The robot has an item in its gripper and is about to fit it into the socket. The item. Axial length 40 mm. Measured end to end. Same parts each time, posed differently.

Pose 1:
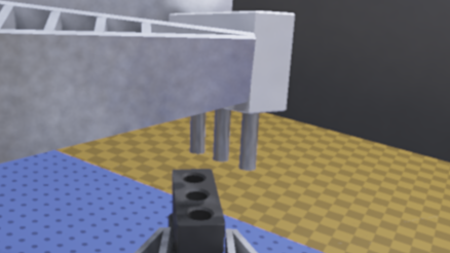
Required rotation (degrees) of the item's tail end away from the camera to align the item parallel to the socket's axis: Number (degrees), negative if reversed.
-10
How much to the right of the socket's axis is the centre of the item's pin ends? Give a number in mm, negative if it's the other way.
7
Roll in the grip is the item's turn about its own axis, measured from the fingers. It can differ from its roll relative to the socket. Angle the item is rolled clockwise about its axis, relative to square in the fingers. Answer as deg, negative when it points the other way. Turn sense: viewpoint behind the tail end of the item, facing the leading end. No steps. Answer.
-31
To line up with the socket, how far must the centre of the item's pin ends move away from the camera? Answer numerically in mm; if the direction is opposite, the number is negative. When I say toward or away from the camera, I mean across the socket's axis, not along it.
-1
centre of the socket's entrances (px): [196, 194]
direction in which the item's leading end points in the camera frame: [-0.02, 0.92, 0.40]

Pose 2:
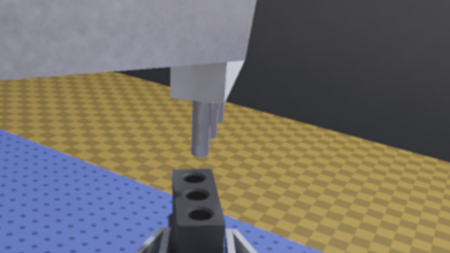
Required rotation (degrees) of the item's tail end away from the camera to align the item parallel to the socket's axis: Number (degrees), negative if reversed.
2
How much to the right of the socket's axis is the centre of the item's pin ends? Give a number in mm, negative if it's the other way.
3
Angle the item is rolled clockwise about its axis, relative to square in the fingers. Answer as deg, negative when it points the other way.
21
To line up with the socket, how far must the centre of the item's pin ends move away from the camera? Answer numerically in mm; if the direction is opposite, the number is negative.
2
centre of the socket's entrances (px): [196, 194]
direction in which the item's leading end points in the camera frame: [-0.03, 0.81, 0.59]

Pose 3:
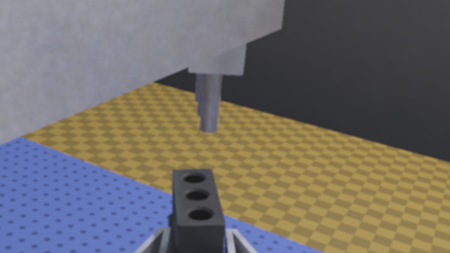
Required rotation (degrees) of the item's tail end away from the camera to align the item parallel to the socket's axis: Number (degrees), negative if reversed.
1
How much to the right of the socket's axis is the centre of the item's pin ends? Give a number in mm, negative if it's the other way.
2
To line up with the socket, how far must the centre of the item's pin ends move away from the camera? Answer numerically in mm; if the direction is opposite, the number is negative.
-2
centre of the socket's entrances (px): [196, 194]
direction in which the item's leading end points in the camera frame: [-0.07, 0.82, 0.56]

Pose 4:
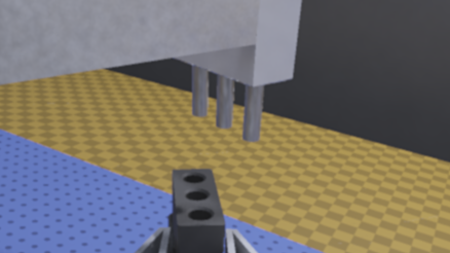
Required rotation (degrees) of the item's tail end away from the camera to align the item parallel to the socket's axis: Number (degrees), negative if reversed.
0
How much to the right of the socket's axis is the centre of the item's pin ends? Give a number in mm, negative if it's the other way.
7
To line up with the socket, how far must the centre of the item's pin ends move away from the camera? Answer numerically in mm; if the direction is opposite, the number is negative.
-1
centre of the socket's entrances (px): [196, 194]
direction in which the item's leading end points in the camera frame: [-0.01, 0.83, 0.55]
